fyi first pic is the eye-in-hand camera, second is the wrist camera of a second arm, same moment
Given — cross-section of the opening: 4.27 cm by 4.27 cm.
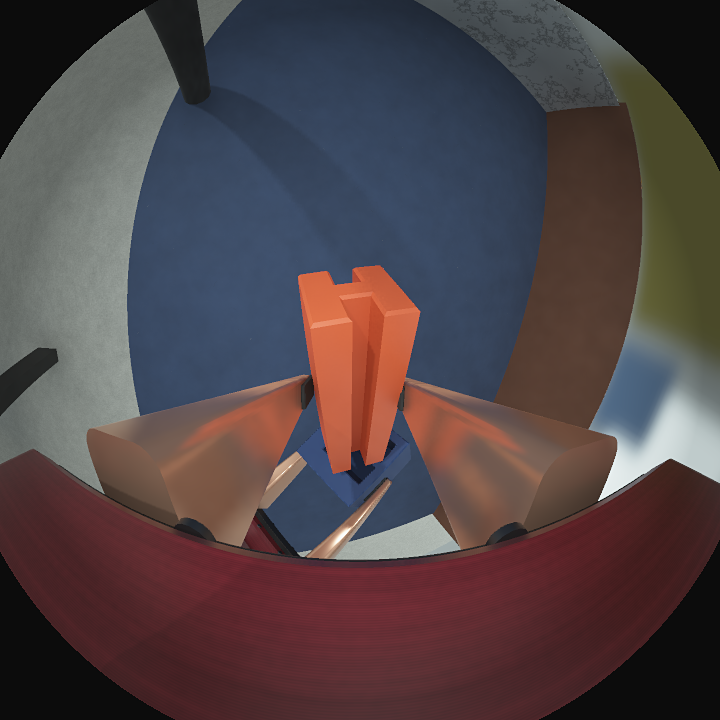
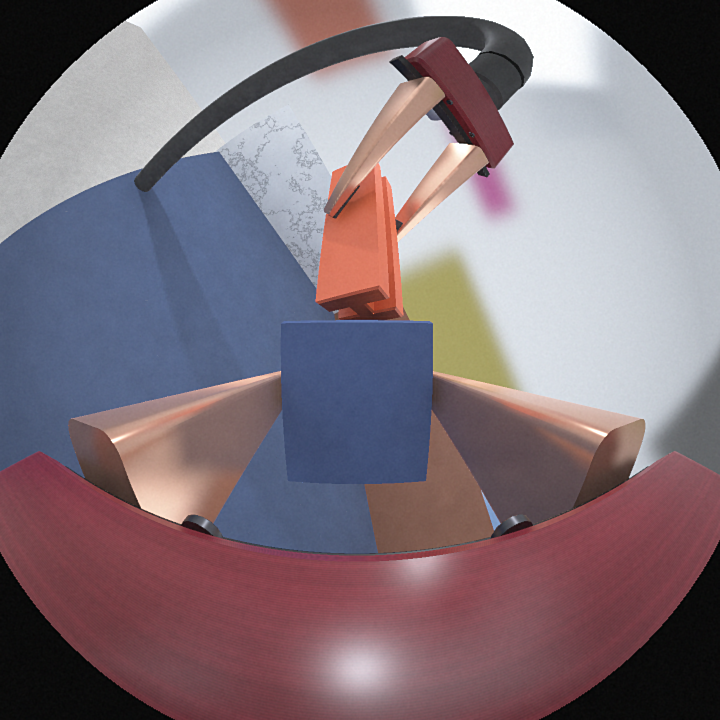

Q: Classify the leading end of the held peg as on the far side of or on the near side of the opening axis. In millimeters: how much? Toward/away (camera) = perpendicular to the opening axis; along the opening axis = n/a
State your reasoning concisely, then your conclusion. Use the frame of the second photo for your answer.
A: The second photo: tip at (361, 310), opening at (365, 327)
The first photo: tip at (351, 446), opening at (358, 447)
Let g be the gap along the axis, d the offset away from the second photo's camera, and s the offset to the right in the second photo
s ≈ -1.9 mm
In the second photo it looks 9.9 mm out along the axis: 1.0 g - 0.09 d = 9.9
In the first photo it looks -3.6 mm across the axis (right is positive): 1.0 d + 0.04 s = -3.6
Solving: g = 9.6 mm, d = -3.5 mm
So: near side, 3.5 mm

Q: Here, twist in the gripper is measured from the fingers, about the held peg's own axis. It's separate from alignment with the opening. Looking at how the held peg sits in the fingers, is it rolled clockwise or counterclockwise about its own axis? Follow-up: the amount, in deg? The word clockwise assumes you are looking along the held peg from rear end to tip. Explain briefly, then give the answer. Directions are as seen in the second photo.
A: Across its tip, its midline runs from (335, 316) to (390, 304)
Square in the fingers, that would run from (340, 319) to (386, 300)
So it's rolled about 17° counterclockwise
So: counterclockwise, 17 degrees

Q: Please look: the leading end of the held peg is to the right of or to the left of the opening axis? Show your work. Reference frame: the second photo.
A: Tip at (361, 310), opening at (365, 327)
Gap along the axis ≈ 9.6 mm
Pushed straight in, it lands at (361, 327)
Its miss has a component of 3.4 px left
Scale that way ≈ 1.73 px/mm
Offset = 3.4 / 1.73 = 2.0 mm
So: left

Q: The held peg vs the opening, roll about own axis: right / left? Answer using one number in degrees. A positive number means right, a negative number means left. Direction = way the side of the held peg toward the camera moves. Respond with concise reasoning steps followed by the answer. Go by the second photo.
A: Across its tip, its midline runs from (335, 316) to (390, 304)
Matched to the opening, that would run from (330, 310) to (392, 311)
So it's rolled about 27° left
So: -27

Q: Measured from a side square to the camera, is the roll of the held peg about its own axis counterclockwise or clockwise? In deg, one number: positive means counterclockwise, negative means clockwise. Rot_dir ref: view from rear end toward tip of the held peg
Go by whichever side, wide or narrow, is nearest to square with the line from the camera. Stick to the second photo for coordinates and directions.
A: -27

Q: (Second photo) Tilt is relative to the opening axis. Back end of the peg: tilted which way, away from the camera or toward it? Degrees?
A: Away from the camera, 18°

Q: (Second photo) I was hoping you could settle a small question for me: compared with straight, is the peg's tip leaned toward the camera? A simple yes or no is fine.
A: Yes
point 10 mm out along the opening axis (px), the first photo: (355, 444)
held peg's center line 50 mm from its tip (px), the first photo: (351, 411)
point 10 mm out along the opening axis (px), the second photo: (365, 310)
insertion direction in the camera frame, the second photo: [0.00, 1.00, 0.02]
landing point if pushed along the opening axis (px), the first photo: (353, 448)
